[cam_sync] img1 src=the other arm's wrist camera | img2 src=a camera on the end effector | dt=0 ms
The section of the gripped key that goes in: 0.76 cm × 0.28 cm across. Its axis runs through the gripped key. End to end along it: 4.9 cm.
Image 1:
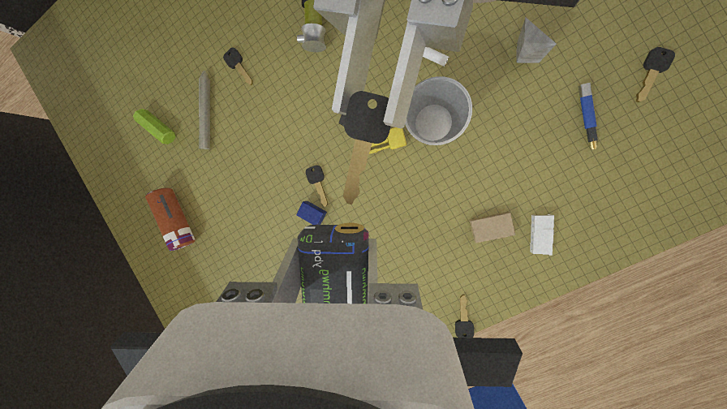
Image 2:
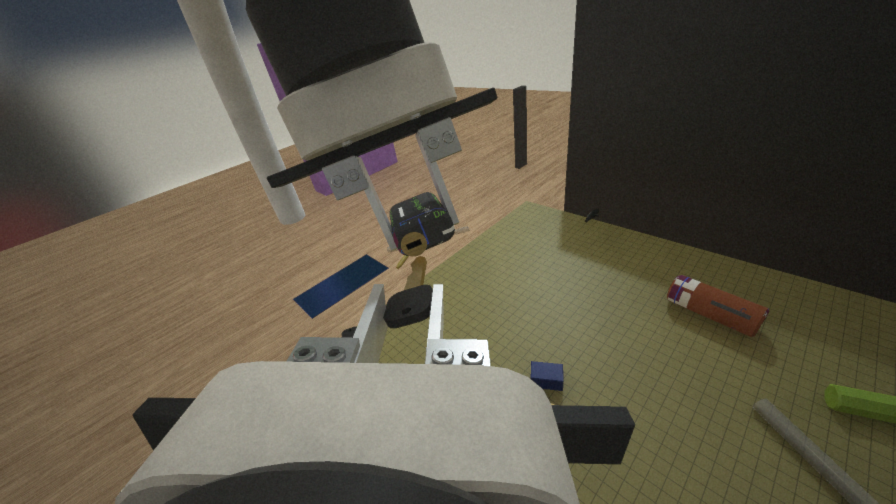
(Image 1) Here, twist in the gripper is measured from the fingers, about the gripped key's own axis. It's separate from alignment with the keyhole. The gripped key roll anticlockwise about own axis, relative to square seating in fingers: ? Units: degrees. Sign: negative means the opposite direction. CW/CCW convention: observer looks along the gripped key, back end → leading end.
+20
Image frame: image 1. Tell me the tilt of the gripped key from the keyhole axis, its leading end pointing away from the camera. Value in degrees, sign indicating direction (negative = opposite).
+1
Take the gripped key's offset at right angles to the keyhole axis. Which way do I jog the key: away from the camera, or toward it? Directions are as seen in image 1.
toward
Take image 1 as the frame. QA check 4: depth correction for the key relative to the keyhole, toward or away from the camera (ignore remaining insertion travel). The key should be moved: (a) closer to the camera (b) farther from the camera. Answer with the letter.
a
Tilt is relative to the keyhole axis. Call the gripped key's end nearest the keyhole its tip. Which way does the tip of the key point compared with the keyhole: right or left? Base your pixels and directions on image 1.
Left
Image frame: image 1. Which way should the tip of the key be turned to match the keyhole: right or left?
Right
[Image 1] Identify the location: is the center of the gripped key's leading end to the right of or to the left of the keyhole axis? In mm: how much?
0.3 mm right
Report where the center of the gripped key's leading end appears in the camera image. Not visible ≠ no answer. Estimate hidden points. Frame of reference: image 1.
(349, 203)
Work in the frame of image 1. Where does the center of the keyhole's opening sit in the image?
(349, 227)
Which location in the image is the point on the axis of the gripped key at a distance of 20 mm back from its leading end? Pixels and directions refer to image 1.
(359, 161)
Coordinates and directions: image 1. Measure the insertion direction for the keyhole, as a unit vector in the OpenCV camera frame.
[0.01, 0.96, 0.28]
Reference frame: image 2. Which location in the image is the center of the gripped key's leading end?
(419, 259)
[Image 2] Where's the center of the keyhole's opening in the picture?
(414, 244)
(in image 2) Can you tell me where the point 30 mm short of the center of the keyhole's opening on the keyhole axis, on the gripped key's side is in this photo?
(421, 268)
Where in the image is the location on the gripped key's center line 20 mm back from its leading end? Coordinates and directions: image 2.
(415, 280)
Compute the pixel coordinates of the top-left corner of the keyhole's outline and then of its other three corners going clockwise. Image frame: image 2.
(405, 244), (420, 238), (422, 244), (407, 250)
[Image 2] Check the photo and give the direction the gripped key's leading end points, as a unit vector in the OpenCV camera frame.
[0.02, -0.45, 0.89]
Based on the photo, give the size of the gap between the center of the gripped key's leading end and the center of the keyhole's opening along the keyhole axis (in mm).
10.7
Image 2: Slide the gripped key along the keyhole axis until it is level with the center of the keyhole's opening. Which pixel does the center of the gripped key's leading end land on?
(416, 251)
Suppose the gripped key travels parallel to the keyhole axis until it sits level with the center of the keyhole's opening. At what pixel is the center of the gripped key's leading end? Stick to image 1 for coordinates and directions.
(350, 224)
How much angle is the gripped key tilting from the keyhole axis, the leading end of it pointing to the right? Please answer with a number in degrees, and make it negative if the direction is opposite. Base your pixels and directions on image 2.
+13
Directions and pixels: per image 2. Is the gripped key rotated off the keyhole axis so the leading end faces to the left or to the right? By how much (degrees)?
13° right
